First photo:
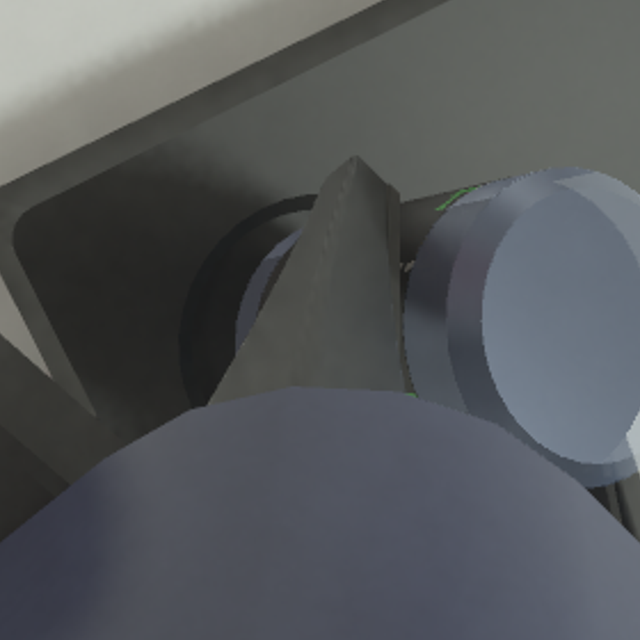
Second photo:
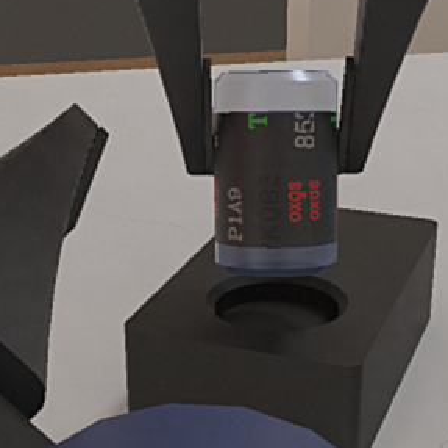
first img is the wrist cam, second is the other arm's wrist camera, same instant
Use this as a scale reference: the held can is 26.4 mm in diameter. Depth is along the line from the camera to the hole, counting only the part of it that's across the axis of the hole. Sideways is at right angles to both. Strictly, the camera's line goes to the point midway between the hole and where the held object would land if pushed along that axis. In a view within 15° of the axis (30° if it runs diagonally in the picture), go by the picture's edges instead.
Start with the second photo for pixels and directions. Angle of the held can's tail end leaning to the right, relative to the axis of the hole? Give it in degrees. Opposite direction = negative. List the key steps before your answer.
Leading end at [276, 268]
30 mm back along its center line: [275, 129]
If it were straight, that would be at [278, 134]
The difference has a component of 3.4 px to the left
At about 4.77 px/mm, that's 3.4 / 4.77 = 0.7 mm
Its tail end leans asin(0.7 / 30) = 1° that way, so its leading end points to the right
=> -1

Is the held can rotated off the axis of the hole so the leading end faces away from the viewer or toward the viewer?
Toward
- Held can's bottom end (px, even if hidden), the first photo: [342, 347]
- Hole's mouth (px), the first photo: [320, 338]
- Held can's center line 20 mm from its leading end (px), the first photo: [447, 337]
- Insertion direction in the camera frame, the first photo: [-0.38, -0.06, 0.92]
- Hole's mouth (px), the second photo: [276, 299]
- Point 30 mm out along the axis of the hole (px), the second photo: [279, 168]
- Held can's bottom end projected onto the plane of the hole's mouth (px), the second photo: [275, 299]
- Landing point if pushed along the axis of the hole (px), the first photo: [318, 336]

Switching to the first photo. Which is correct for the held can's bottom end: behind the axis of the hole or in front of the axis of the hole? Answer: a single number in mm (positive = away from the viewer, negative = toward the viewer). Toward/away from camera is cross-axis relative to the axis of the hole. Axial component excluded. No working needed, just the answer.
-0.2
